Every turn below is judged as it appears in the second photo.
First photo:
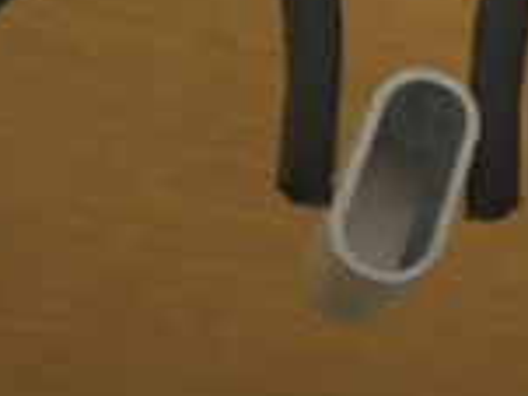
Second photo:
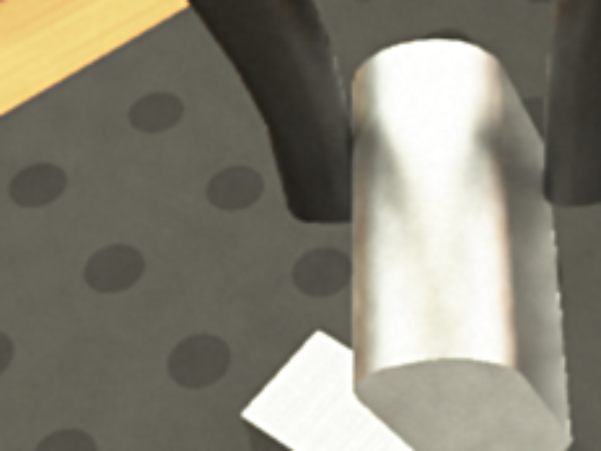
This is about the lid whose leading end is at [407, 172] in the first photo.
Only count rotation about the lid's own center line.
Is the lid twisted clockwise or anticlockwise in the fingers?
Anticlockwise
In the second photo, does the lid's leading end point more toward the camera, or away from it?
Away
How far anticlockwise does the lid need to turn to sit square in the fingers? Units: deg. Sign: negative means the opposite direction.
-15
